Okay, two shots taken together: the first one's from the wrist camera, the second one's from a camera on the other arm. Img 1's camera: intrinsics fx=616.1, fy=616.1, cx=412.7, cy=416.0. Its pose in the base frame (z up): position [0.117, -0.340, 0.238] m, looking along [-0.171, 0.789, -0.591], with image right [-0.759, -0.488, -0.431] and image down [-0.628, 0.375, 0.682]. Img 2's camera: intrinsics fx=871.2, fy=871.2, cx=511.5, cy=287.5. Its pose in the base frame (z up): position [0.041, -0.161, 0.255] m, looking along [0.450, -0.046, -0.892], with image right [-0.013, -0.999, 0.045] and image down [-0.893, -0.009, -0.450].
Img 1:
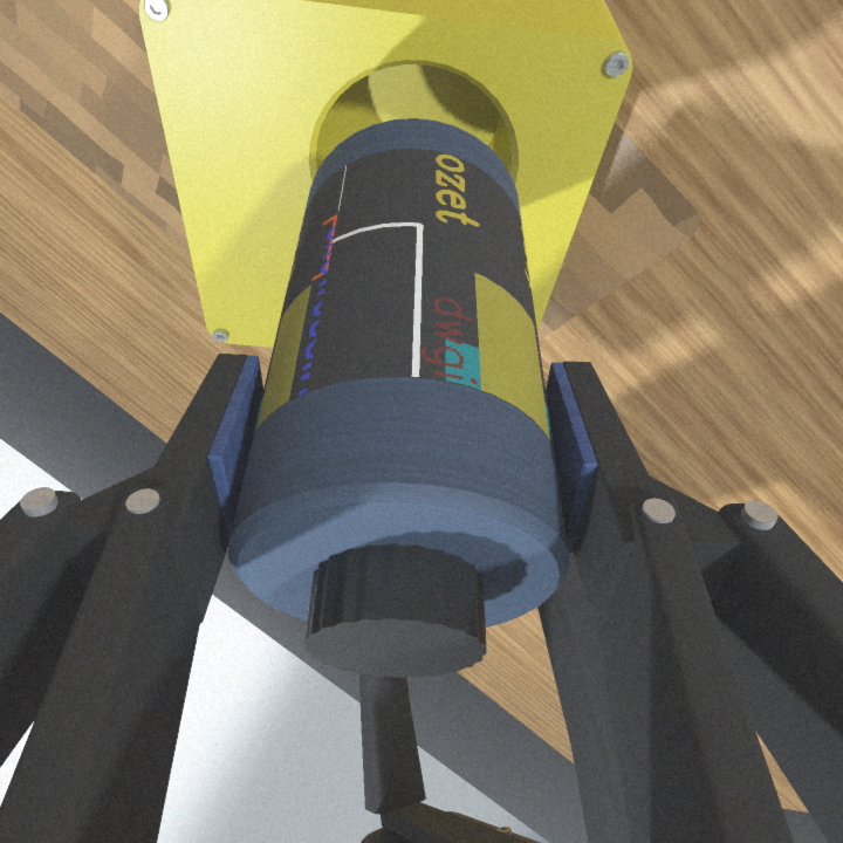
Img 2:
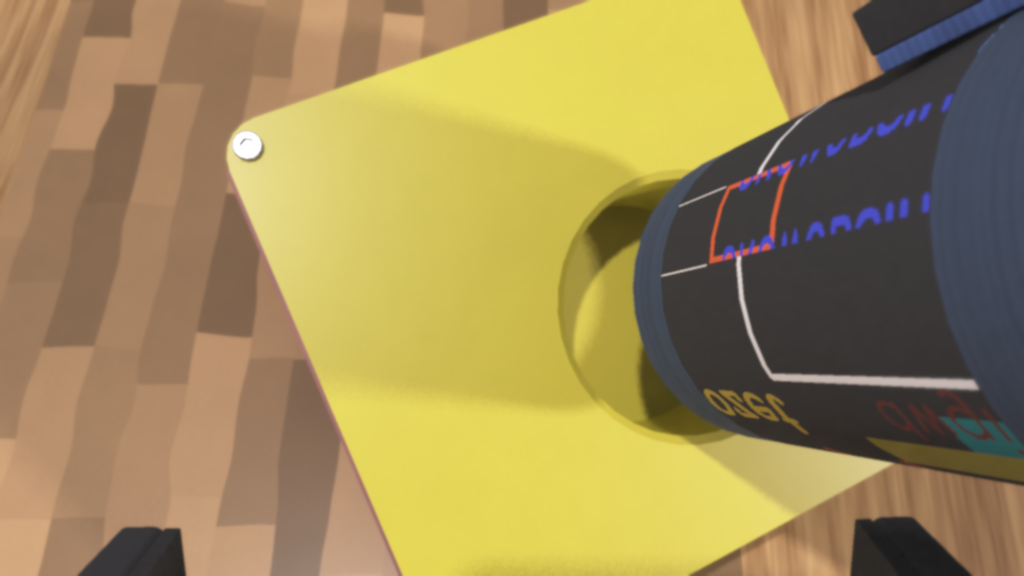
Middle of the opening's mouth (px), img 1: (413, 171)
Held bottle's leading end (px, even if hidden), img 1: (413, 219)
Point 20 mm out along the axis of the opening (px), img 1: (412, 207)
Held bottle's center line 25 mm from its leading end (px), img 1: (411, 275)
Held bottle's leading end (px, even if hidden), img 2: (764, 293)
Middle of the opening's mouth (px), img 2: (690, 305)
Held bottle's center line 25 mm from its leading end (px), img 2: (834, 283)
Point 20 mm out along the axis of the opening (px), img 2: (729, 301)
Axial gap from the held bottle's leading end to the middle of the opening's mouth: 30.4 mm
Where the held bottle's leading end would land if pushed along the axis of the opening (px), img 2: (700, 301)
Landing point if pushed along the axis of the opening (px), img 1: (414, 162)
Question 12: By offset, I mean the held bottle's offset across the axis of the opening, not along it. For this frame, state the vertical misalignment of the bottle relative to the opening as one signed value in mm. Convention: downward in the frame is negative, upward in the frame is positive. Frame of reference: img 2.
+0.8 mm
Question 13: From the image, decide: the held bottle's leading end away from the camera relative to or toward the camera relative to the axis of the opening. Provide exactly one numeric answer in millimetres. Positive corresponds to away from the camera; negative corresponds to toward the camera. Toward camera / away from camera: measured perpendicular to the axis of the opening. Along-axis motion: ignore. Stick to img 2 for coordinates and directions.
2.9
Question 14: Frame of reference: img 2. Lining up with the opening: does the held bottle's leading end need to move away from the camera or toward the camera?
Toward
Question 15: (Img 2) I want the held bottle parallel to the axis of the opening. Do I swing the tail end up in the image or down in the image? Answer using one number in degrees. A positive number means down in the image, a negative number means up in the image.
1
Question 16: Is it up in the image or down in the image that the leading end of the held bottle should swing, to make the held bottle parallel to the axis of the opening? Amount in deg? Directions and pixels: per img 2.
Up, 1 degree
